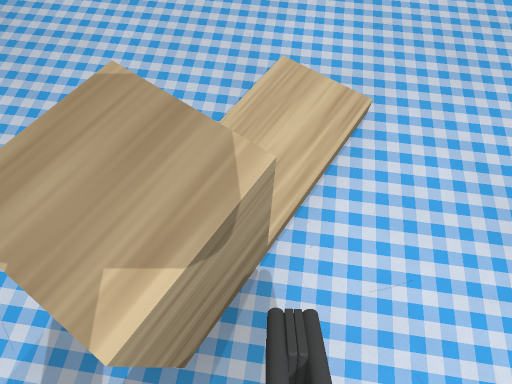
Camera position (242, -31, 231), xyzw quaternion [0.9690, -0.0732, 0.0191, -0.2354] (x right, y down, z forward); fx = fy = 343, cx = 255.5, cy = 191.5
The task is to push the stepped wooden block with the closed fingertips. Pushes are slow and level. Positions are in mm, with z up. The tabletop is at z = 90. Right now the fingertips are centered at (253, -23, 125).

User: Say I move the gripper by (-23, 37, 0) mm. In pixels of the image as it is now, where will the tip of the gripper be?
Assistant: (201, 228)

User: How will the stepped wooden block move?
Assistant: It slides along with almost no turn.
